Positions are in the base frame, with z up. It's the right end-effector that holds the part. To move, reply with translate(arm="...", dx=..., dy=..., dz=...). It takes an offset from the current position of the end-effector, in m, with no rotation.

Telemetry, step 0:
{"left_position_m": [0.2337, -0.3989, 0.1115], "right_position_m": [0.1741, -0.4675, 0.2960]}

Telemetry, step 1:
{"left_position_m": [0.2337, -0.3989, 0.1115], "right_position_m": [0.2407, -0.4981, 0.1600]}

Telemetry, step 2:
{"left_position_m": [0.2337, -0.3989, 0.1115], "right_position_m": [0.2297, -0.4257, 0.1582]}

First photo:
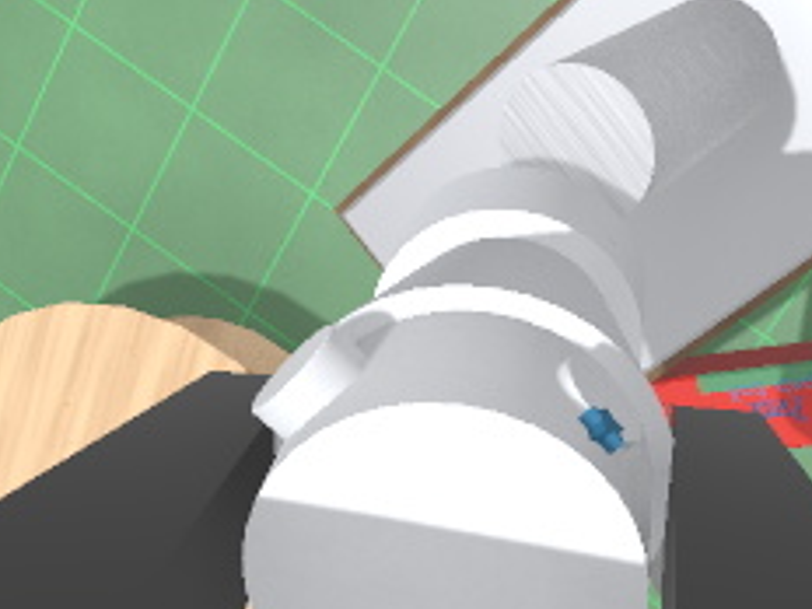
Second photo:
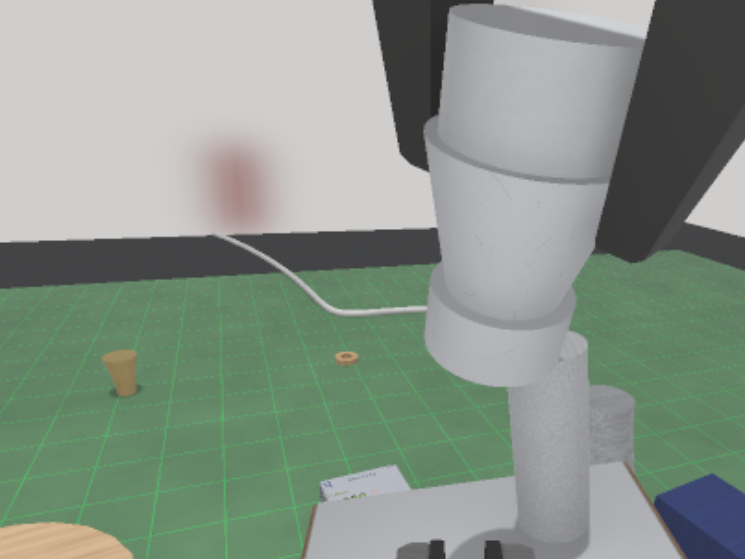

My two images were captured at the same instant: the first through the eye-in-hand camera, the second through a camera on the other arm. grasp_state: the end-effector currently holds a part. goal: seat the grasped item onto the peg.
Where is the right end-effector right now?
[0.2297, -0.4257, 0.1582]

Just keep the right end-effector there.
translate(arm="right", dx=0.0000, dy=0.0000, dz=0.0000)
